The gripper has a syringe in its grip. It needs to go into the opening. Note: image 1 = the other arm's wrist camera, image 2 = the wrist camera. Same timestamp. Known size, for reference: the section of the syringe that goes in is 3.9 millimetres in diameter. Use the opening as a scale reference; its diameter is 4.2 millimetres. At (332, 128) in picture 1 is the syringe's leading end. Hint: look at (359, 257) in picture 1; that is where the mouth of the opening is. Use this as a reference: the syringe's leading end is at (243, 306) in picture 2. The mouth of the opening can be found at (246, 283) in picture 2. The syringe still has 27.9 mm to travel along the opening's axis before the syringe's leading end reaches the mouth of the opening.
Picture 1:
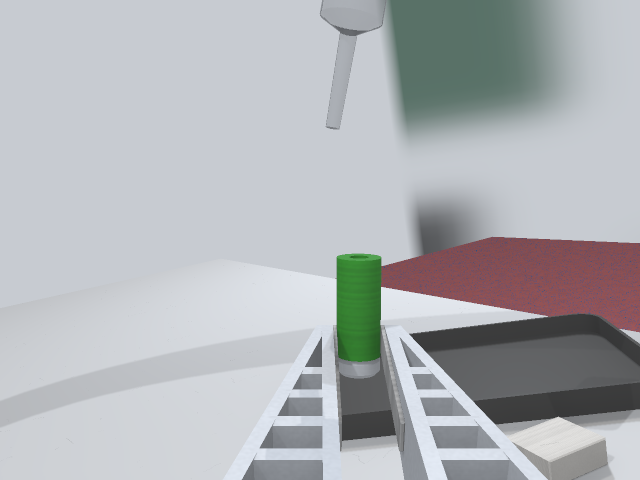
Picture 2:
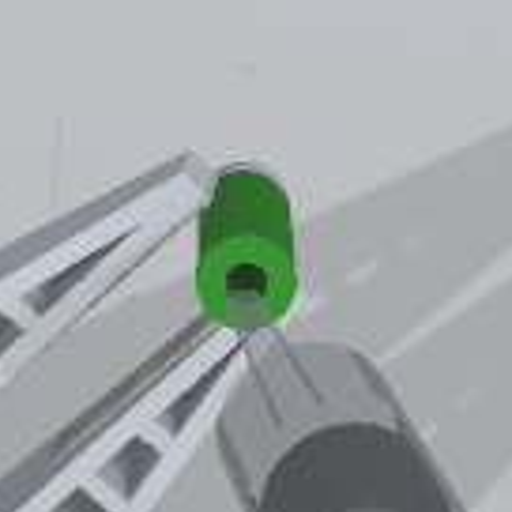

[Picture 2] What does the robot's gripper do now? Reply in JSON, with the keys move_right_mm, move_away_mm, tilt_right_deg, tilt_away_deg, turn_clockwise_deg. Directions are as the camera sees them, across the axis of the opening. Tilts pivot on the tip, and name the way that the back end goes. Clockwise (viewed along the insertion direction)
{"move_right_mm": 0.3, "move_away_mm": 7.7, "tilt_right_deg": -11, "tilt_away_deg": -3, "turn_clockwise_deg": 0}
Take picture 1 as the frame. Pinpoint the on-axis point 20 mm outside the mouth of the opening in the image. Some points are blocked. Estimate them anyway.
(359, 164)
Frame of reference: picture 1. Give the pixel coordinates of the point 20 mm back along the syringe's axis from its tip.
(348, 37)
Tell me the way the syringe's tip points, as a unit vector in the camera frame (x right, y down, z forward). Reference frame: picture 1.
[-0.17, 0.99, 0.03]
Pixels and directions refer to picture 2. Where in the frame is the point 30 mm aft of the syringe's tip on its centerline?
(324, 460)
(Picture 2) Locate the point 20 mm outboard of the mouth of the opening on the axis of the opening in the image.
(248, 357)
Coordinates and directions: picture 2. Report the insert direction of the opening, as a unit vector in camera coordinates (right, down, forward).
[-0.07, -0.41, 0.91]
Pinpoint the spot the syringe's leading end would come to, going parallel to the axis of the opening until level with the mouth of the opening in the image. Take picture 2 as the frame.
(241, 207)
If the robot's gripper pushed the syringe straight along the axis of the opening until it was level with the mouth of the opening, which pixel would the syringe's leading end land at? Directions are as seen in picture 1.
(332, 253)
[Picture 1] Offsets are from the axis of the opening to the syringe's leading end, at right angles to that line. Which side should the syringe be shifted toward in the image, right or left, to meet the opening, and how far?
Right, 6.0 mm
